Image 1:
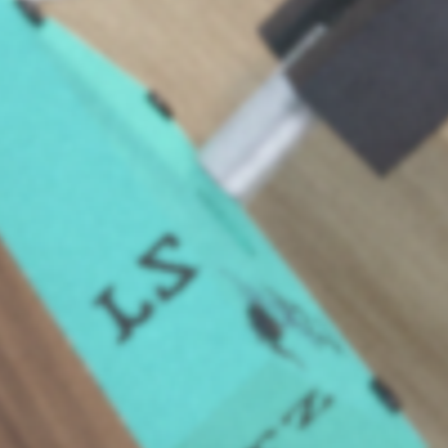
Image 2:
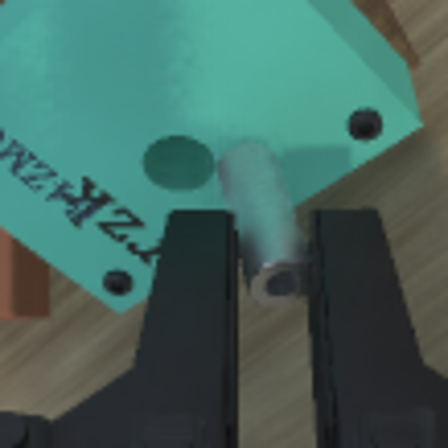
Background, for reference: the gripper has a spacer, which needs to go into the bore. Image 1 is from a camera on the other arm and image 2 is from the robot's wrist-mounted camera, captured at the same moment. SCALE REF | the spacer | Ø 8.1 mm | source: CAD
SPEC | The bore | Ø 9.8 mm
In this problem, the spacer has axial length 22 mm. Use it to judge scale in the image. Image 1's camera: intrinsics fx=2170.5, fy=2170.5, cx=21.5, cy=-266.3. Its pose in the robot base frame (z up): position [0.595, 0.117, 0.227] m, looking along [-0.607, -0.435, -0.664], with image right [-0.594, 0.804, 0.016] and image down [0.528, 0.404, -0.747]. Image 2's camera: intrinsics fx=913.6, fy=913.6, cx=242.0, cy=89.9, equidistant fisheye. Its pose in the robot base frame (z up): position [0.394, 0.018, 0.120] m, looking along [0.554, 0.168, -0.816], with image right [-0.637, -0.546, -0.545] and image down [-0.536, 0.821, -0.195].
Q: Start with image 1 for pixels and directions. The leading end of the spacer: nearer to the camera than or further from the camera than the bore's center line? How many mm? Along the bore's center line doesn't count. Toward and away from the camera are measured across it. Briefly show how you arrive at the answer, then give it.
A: Image 1: tip at (217, 182), bore at (226, 222)
Image 2: tip at (246, 166), bore at (178, 164)
Let g be the gap along the axis, d the offset away from image 1's camera, and s the offset downward in image 1
s ≈ -4.0 mm
In image 1 it looks 2.3 mm out along the axis: 0.99 g + 0.14 d = 2.3
In image 2 it looks 9.0 mm across the axis (right is positive): 0.97 d - 0.26 s = 9.0
Solving: g = 1.2 mm, d = 8.2 mm
=> Further, 8.2 mm
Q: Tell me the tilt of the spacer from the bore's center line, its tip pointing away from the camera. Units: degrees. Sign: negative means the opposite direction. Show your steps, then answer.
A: If it were straight, the spacer would be seen about 83° from end-on
It's seen about 93° from end-on
Its back end leans 93 - 83 = 10° further from the camera, so its tip points nearer to the camera
=> -10
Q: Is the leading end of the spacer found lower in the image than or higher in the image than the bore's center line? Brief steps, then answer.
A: Tip at (217, 182), bore at (226, 222)
Gap along the axis ≈ 1.2 mm
Pushed straight in, it lands at (210, 189)
Its miss has a component of 35.3 px toward the top of the picture
Scale that way ≈ 8.92 px/mm
Offset = 35.3 / 8.92 = 4.0 mm
=> Higher
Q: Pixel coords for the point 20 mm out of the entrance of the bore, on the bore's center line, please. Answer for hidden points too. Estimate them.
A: (356, 103)
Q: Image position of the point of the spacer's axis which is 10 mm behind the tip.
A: (276, 121)
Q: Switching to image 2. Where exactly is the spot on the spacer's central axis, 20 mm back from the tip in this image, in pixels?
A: (279, 274)
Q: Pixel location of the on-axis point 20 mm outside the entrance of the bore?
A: (169, 271)
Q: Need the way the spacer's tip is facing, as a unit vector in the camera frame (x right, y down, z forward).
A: [-0.19, -0.57, 0.80]
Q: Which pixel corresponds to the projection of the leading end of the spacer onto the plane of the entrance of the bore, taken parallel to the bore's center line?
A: (246, 160)
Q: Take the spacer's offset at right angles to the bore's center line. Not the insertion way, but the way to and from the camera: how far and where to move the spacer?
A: 1.2 mm farther from the camera
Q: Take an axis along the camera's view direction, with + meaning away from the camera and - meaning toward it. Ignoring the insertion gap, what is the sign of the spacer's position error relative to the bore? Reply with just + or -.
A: -
